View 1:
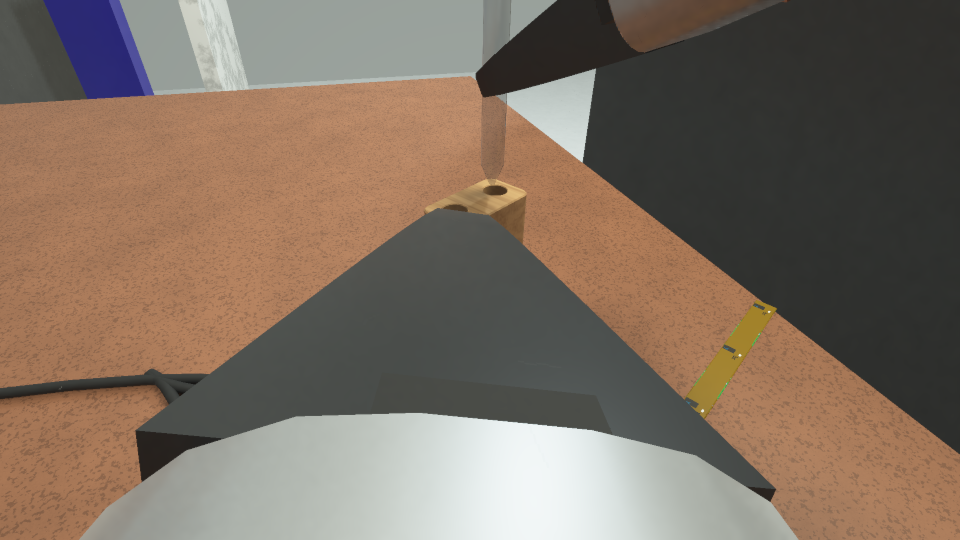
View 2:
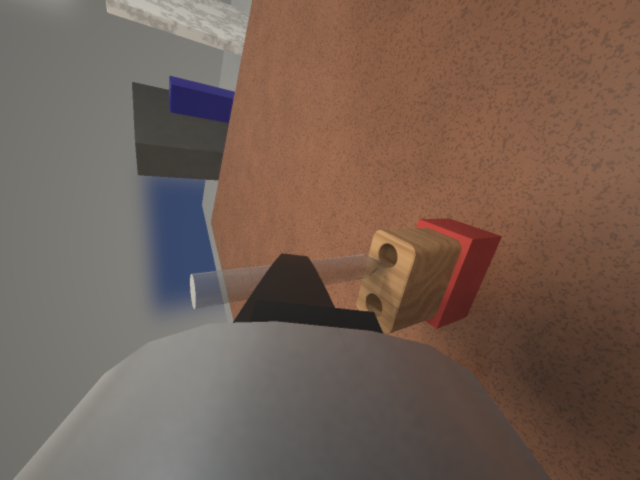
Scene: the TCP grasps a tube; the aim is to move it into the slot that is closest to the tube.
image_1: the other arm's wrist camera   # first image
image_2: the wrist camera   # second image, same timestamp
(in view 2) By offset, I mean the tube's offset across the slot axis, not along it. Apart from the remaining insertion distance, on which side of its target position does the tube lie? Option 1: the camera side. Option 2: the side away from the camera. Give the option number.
2
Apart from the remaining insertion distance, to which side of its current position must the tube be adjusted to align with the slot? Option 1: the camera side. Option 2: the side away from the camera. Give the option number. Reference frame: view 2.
1
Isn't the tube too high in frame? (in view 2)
No
